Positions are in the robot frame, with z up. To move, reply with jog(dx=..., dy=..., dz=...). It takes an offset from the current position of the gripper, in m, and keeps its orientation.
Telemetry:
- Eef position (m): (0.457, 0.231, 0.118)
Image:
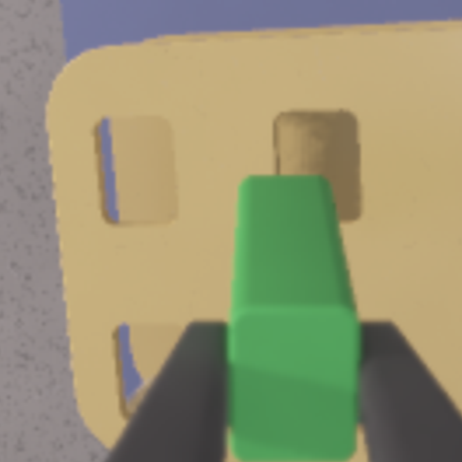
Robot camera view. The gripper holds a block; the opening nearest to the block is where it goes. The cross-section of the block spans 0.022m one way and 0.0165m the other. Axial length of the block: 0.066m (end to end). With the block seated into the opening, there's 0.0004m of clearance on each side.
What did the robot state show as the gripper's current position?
(0.457, 0.231, 0.118)

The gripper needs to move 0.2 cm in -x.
jog(dx=-0.002, dy=0.000, dz=0.000)
